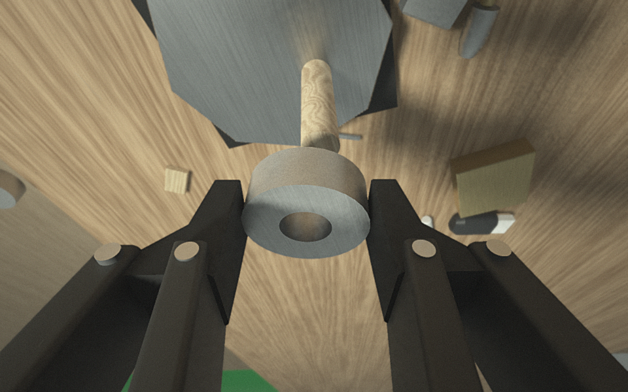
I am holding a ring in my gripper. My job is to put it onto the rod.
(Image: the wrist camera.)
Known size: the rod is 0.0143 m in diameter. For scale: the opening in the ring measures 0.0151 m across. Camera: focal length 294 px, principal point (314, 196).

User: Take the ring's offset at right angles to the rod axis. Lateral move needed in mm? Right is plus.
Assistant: 4.8 mm
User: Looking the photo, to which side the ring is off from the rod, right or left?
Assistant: Left
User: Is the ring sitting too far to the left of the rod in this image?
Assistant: Yes
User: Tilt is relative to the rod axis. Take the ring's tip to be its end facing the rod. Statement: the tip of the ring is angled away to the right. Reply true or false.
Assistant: true
